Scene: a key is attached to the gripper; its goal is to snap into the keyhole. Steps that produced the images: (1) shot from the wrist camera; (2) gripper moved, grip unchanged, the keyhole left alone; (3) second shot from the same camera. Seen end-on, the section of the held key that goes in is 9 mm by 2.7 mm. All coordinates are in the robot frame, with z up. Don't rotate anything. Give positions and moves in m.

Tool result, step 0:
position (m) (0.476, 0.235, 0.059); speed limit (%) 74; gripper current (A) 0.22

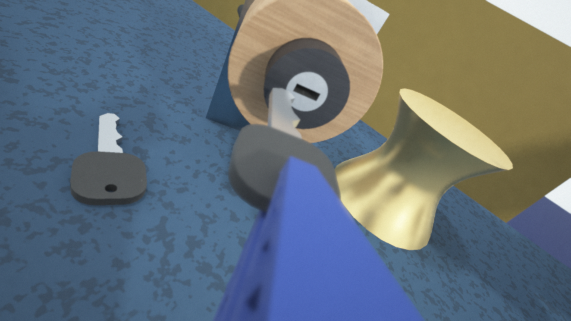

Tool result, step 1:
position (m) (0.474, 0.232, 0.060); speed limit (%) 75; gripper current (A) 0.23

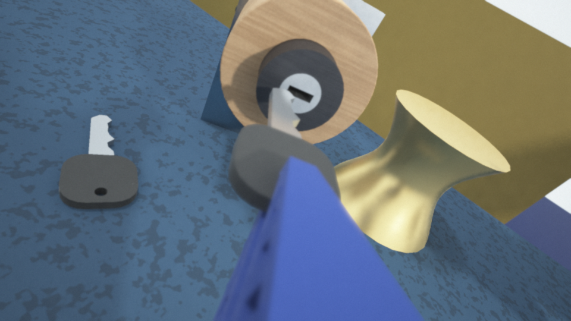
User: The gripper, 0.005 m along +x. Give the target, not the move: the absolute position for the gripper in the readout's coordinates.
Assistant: (0.479, 0.232, 0.060)

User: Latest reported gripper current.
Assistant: 0.23 A
